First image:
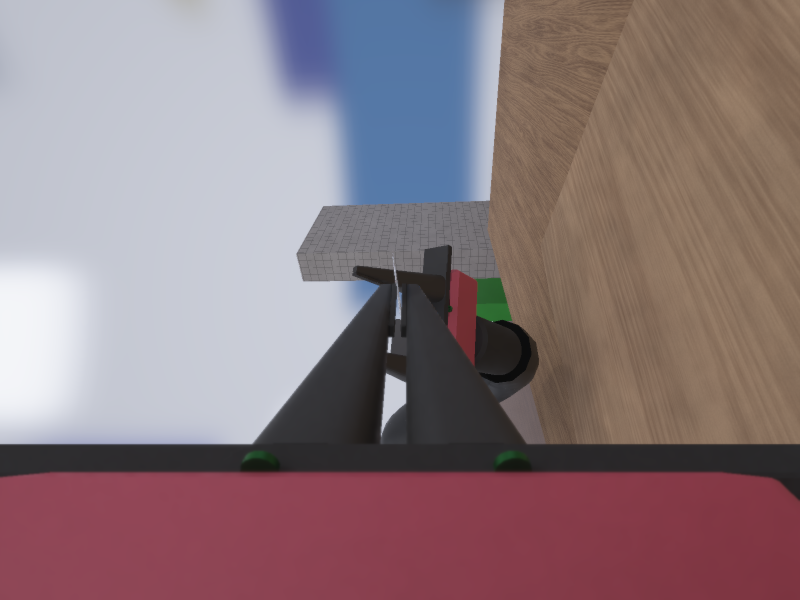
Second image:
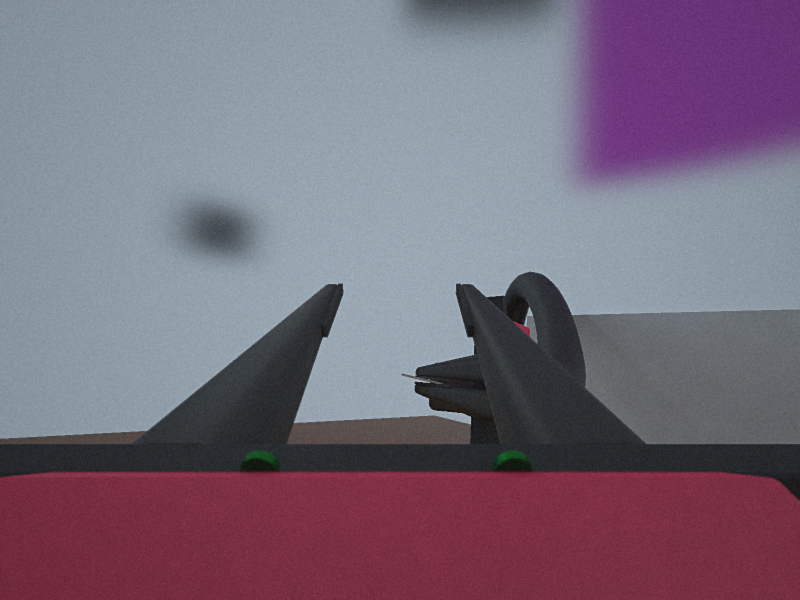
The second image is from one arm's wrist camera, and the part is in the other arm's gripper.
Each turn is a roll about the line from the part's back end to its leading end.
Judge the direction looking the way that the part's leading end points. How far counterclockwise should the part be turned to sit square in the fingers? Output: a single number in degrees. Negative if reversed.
-8.6
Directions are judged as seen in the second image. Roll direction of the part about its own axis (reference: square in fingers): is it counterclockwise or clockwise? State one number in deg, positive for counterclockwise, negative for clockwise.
-8.6
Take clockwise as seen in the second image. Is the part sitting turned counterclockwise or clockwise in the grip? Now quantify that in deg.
clockwise, 8.6°
